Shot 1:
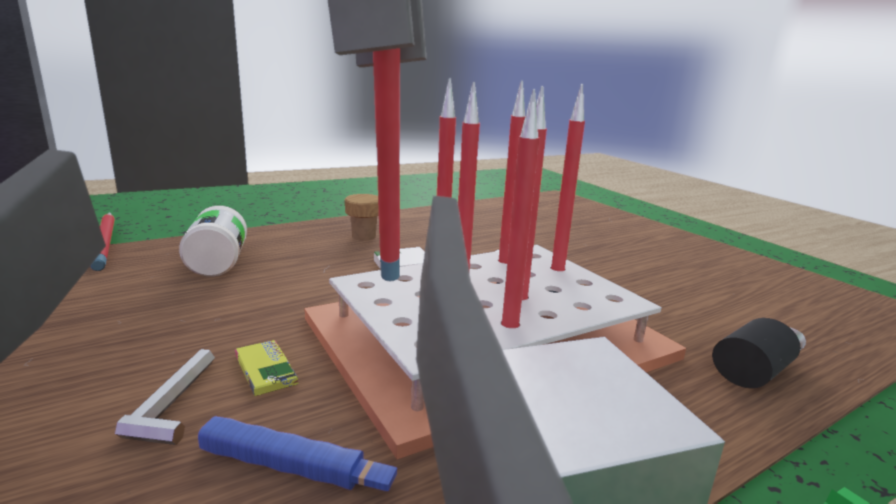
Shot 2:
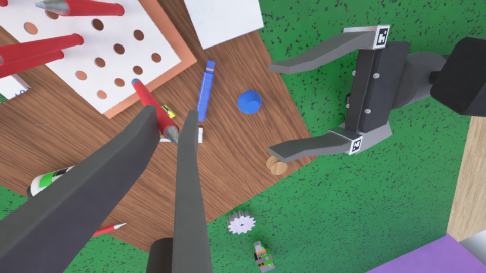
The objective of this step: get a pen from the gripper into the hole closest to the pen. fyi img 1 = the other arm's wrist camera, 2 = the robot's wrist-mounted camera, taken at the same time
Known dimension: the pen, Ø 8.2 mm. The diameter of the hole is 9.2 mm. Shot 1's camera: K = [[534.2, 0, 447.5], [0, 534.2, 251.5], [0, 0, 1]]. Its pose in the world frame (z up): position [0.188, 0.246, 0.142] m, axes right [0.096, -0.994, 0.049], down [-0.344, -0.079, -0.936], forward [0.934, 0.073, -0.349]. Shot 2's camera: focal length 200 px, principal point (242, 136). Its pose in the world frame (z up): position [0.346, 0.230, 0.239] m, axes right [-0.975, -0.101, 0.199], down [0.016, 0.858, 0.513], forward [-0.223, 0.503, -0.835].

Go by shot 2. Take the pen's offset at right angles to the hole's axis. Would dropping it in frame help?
No

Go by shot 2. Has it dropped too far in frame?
Yes

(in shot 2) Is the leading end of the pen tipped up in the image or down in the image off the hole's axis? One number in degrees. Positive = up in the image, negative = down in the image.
-1

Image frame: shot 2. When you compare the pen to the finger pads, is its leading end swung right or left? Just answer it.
left
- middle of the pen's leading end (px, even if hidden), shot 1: (390, 276)
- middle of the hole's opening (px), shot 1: (402, 321)
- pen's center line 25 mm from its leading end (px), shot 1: (389, 232)
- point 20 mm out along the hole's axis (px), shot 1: (403, 281)
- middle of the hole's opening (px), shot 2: (137, 70)
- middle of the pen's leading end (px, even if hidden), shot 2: (136, 82)
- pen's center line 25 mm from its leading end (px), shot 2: (141, 90)
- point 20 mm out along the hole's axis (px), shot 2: (132, 75)
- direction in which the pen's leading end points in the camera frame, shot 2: [-0.55, -0.43, 0.72]
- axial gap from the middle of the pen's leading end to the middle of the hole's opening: 23 mm
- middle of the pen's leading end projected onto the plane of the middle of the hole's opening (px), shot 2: (142, 76)
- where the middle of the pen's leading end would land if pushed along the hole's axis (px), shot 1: (389, 324)
